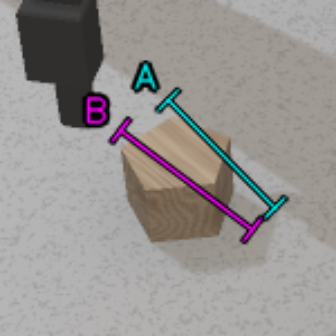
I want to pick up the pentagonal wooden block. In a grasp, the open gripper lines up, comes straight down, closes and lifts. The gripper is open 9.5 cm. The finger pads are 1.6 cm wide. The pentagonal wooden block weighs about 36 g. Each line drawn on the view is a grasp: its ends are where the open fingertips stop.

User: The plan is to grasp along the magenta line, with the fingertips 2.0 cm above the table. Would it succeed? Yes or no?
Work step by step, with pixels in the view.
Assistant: Open fingertips: (120, 130) and (252, 229)
Way in: clear.
The fingers overlap it by 1.4 cm from their tips.
Width at the pads: 4.8 cm
Once gripped, the pads press on it head-on.
Weight: about 36 g
Center of mass: (179, 181), 0.2 cm horizontally from the middle of where it's gripped
The pads can hold that.
Answer: Yes
